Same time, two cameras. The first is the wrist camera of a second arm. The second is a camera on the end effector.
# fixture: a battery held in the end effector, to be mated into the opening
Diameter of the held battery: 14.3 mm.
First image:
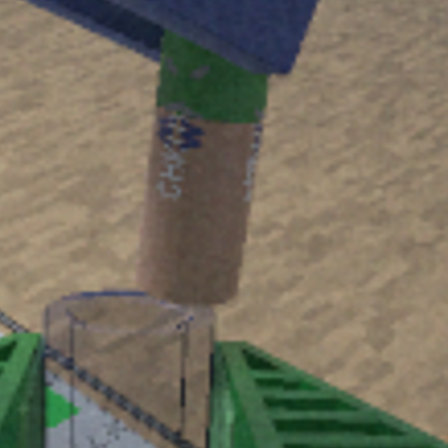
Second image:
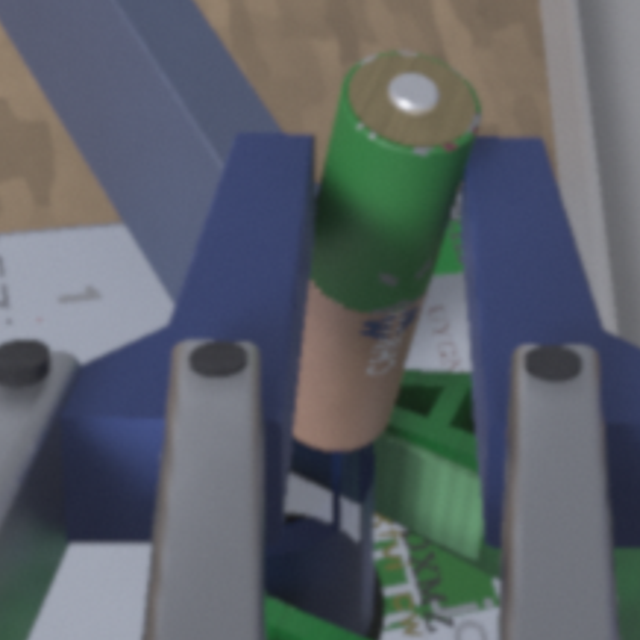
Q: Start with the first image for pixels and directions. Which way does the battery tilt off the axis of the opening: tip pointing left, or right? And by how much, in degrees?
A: left, 5 degrees
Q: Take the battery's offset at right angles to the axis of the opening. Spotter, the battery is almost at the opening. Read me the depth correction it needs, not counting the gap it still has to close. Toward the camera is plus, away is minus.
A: -4.0 mm
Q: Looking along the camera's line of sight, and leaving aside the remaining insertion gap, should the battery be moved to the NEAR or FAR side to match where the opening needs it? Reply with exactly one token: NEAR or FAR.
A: FAR
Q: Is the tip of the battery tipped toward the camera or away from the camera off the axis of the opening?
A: away
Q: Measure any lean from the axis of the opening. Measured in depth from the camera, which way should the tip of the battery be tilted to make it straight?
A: Toward the camera
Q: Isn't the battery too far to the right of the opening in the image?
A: Yes
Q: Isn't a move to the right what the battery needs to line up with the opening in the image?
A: No
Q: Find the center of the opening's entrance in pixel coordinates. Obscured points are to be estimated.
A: (130, 311)
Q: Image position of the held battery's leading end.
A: (185, 287)
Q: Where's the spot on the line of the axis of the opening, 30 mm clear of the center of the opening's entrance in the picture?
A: (137, 99)
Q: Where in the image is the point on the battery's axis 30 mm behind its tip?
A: (215, 72)
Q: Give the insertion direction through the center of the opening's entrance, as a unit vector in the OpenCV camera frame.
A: [-0.04, 0.98, 0.19]
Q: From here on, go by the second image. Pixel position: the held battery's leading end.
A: (331, 399)
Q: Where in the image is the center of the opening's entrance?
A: (270, 459)
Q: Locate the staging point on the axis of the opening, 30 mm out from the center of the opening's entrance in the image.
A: (261, 294)
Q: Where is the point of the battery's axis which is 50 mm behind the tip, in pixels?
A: (412, 98)
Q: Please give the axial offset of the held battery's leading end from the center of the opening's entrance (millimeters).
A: 4.8 mm
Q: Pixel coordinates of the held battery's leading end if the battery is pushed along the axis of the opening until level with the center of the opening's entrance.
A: (332, 424)
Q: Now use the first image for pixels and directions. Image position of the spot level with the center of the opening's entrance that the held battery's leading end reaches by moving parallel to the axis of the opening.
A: (184, 320)
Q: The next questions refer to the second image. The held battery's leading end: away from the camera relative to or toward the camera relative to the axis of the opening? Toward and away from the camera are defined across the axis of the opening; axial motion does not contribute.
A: away
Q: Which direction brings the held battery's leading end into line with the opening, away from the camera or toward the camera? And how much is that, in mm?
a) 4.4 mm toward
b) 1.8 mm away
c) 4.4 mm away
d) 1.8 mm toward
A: a
